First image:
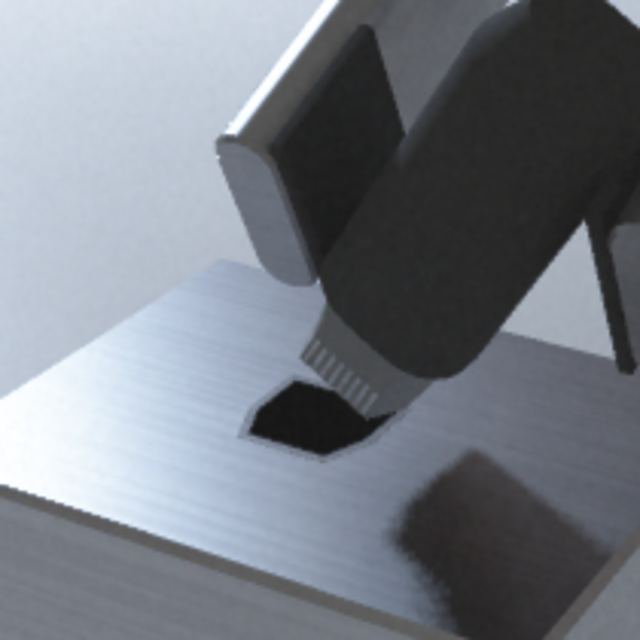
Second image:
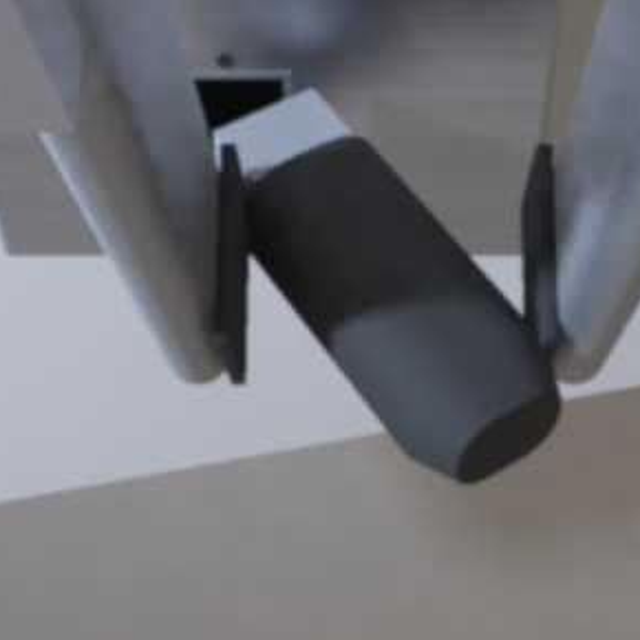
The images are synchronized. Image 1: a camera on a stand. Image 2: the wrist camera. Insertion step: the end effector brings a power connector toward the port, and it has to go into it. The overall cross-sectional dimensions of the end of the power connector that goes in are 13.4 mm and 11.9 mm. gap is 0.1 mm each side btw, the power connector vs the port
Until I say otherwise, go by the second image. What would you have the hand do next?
Swing the power connector's rear end 33.2° to the left, pivoting on its tip. Move the power connector 4 mm to the left and 3 mm further from the camera. Then push it straight in.
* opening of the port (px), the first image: (317, 419)
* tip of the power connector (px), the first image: (362, 362)
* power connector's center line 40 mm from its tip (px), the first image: (545, 108)
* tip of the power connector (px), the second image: (265, 144)
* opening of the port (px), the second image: (230, 115)
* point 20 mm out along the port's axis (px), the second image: (219, 233)
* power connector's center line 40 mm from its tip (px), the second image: (456, 375)
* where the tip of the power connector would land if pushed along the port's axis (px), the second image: (267, 103)
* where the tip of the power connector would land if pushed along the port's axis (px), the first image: (364, 422)
